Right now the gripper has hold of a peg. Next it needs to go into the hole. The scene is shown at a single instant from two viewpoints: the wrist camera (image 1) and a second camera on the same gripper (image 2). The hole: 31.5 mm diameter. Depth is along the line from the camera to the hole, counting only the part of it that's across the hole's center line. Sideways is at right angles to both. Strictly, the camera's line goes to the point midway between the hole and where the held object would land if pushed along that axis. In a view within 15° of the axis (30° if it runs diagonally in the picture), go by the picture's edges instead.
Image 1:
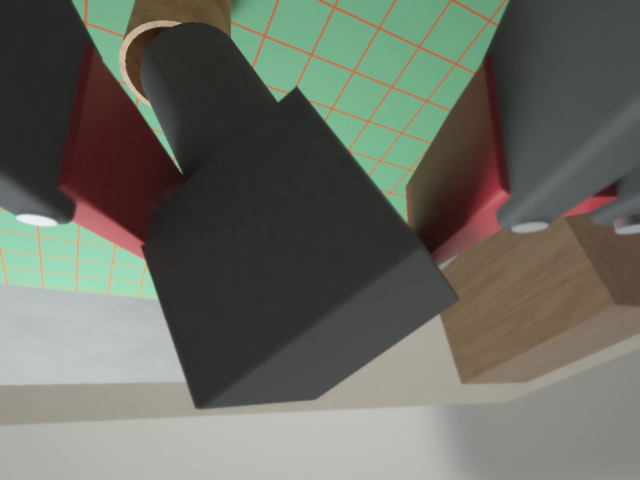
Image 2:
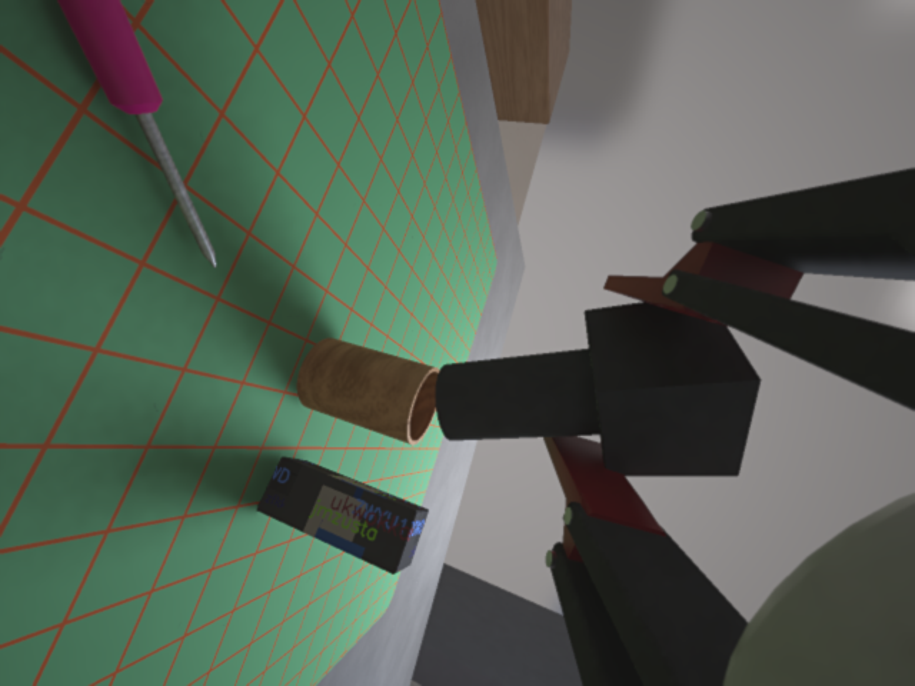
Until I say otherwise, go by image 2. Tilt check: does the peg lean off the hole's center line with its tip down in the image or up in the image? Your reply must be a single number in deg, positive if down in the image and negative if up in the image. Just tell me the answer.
20
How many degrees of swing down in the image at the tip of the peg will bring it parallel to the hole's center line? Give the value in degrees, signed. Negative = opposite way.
-20
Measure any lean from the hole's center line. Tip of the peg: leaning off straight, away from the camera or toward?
Away
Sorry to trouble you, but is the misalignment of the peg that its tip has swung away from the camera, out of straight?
Yes
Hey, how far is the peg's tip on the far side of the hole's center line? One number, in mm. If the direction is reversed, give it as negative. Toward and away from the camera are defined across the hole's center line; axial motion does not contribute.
-10
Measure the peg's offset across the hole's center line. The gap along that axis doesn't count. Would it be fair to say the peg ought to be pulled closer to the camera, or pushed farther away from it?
pushed
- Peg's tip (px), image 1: (194, 74)
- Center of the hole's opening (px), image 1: (176, 73)
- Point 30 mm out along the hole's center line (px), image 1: (168, 133)
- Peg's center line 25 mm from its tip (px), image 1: (223, 123)
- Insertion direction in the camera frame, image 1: [-0.12, -0.81, 0.57]
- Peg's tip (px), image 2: (450, 401)
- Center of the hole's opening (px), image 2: (425, 405)
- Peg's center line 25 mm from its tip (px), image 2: (510, 397)
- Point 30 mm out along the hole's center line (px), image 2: (490, 426)
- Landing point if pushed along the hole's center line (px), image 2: (422, 393)
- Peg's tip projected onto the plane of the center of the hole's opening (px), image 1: (196, 52)
